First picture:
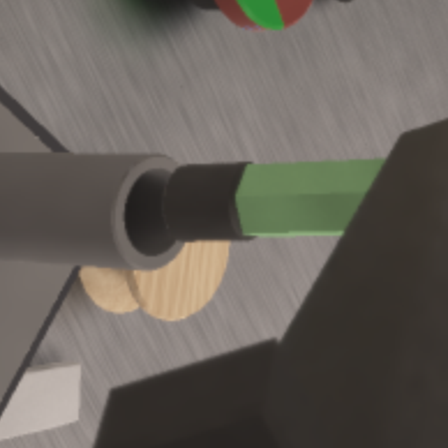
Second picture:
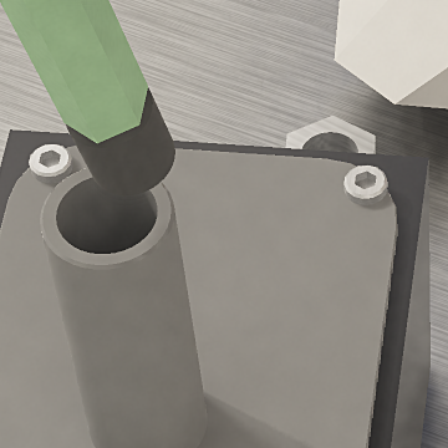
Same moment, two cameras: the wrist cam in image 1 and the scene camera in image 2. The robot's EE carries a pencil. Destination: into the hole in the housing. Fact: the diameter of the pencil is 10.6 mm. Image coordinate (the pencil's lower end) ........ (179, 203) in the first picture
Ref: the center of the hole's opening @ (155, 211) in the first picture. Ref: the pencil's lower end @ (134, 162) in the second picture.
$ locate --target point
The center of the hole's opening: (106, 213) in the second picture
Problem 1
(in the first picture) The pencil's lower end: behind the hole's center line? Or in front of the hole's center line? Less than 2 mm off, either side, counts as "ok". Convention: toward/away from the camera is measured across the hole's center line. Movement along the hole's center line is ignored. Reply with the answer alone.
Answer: in front

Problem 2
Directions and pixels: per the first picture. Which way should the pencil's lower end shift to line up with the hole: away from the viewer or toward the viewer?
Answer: away

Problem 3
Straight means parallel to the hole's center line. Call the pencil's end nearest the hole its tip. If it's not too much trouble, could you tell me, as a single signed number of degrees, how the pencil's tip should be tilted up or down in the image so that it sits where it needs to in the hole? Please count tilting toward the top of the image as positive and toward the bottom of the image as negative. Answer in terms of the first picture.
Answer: +3.3°

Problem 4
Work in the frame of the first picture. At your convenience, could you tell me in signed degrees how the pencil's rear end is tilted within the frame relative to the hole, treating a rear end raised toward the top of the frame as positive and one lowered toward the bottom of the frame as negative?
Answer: +3.3°

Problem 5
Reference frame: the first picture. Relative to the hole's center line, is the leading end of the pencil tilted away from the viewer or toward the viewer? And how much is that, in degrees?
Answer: 10.8 degrees toward

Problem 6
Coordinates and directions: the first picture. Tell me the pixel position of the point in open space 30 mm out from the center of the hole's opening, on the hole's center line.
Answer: (313, 218)

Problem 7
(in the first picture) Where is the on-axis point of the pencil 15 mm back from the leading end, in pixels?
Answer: (271, 200)

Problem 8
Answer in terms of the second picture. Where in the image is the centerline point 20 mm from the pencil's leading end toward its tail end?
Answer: (87, 66)

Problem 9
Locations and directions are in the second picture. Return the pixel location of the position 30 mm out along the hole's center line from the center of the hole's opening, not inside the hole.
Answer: (73, 44)

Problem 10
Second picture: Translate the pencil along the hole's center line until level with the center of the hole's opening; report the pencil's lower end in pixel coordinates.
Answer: (143, 209)

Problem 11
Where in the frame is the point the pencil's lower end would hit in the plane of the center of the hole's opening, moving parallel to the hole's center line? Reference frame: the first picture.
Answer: (135, 201)

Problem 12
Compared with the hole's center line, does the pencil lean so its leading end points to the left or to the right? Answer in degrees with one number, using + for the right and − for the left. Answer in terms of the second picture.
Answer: 9.8

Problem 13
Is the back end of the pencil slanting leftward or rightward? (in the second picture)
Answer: It slants leftward.
